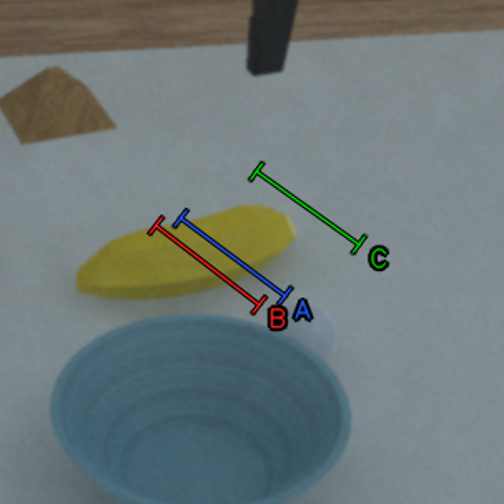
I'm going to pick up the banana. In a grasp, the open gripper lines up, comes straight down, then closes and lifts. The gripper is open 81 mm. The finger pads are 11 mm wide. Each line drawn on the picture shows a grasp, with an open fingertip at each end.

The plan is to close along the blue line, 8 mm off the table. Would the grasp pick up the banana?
Yes
